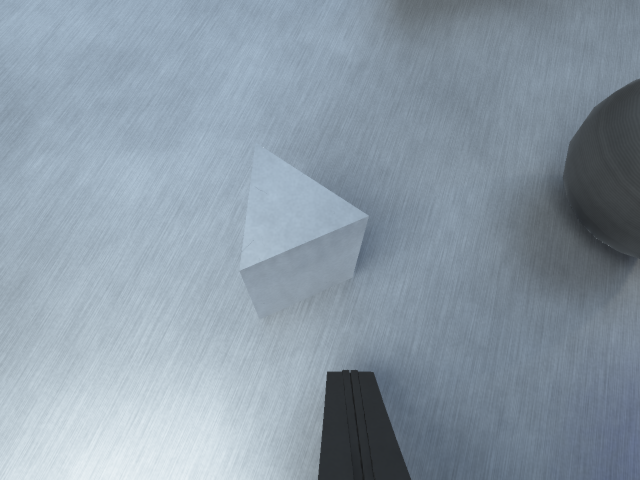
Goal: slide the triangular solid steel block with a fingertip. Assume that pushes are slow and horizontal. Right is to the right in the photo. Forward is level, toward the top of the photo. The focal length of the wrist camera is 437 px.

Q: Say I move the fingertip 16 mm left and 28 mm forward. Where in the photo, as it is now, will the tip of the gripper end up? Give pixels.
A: (287, 278)

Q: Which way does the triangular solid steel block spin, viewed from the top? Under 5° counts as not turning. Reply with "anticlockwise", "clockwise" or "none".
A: clockwise

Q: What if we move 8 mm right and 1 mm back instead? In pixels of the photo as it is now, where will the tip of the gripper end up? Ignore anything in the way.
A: (380, 388)

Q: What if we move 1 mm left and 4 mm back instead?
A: (346, 398)
